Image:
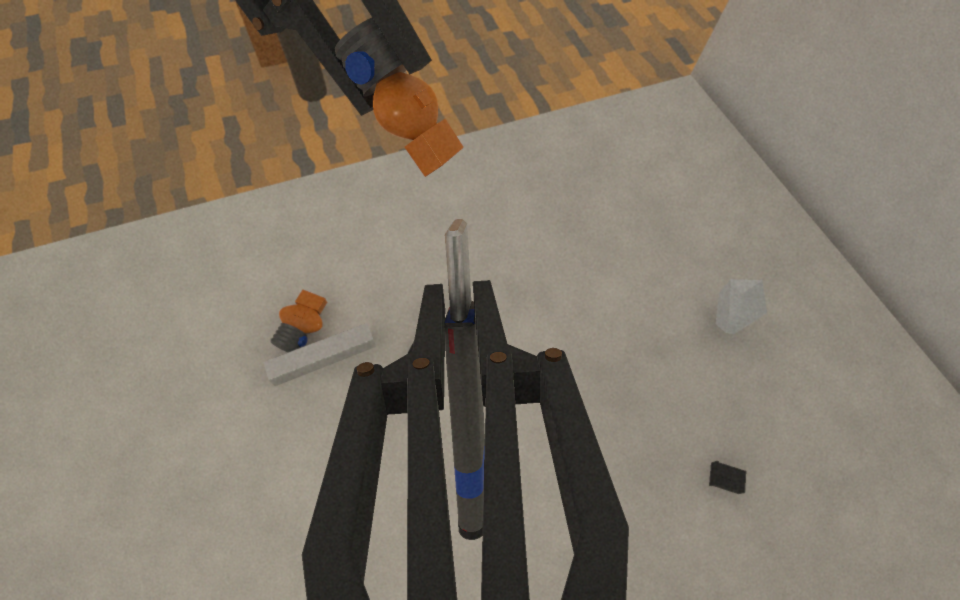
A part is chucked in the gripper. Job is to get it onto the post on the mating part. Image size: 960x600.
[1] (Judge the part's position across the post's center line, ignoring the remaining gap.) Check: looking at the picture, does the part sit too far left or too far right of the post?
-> Too far left

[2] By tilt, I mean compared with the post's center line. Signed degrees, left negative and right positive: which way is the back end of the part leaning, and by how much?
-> -31°

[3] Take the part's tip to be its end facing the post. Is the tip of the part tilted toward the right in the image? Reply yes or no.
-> yes

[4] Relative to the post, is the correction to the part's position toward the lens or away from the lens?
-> Toward the lens

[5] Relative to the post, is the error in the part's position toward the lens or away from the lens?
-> Away from the lens

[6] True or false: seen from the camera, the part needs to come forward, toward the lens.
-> True
